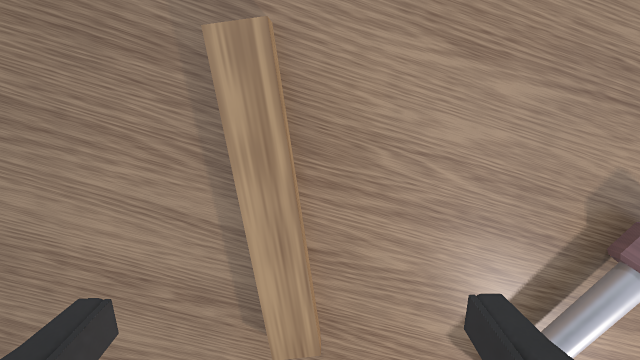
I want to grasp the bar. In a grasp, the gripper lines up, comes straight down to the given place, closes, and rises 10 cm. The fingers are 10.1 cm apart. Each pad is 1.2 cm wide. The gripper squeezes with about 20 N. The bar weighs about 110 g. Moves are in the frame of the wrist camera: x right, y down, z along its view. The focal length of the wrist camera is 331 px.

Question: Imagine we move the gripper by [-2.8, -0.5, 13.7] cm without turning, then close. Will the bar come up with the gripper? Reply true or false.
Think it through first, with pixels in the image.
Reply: Open fingertips: [196, 229] and [340, 227]
Their height above the table: 0.8 cm
Way in: clear.
The fingers overlap it by 1.4 cm from their tips.
Width at the pads: 3.7 cm
Once gripped, the pads press on it about 5° from head-on.
Weight: about 110 g
Center of mass: [272, 209], 1.6 cm horizontally from the middle of where it's gripped
The pads can hold that.
Answer: true
